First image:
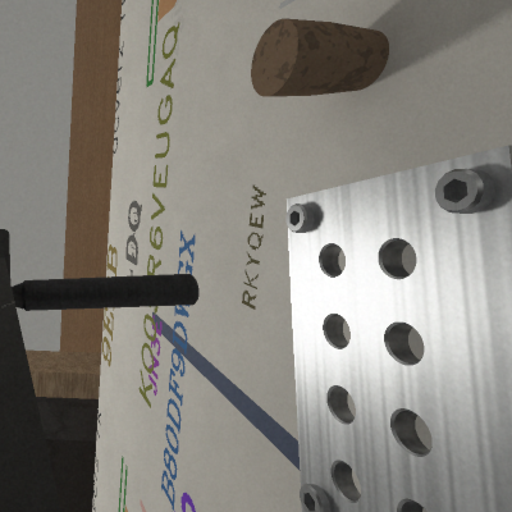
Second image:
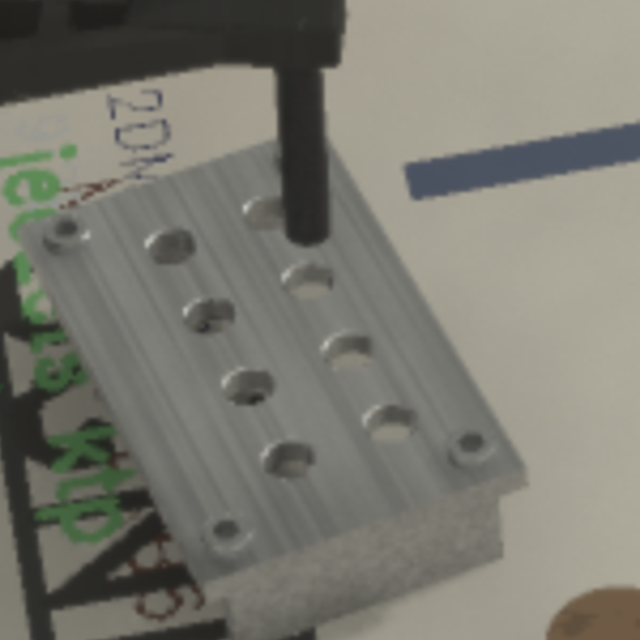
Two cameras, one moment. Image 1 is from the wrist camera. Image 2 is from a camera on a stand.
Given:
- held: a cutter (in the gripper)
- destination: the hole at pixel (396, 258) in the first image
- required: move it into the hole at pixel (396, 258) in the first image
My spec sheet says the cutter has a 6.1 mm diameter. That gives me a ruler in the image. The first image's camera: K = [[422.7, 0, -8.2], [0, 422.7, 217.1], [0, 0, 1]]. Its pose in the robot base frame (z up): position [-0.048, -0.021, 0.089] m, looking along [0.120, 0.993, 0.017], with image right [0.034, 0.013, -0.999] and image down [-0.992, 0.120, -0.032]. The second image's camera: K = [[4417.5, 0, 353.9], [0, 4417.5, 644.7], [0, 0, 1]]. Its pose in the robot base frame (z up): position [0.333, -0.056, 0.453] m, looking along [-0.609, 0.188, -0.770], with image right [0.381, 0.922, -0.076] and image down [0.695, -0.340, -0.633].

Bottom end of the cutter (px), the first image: (193,289)
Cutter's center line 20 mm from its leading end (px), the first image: (90,293)
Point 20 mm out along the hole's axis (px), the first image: (282,254)
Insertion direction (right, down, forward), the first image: [1.00, 0.03, -0.02]
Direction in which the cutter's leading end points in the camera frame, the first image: [1.00, -0.05, -0.08]
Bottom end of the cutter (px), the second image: (308,235)
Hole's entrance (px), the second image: (288,458)
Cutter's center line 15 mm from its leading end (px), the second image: (302,142)
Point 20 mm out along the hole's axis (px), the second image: (275,355)
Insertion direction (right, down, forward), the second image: [0.08, 0.63, 0.77]
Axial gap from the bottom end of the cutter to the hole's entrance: 31.9 mm
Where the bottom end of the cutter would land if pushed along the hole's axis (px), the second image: (328,403)
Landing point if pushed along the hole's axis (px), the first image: (358,294)

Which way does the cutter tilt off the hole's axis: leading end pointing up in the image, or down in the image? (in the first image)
Up

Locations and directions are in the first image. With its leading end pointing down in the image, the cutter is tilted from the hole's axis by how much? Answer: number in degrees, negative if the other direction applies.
-4

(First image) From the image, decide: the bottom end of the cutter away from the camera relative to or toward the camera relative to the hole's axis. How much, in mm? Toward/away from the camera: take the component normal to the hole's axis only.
Away, 8.4 mm

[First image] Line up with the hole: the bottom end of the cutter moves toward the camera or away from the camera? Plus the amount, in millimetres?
Toward, 8.4 mm

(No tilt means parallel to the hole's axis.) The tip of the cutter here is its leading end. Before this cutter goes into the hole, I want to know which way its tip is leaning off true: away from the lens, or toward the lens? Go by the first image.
Toward the lens

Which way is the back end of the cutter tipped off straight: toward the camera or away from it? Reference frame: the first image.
The back end is tipped away from the camera.
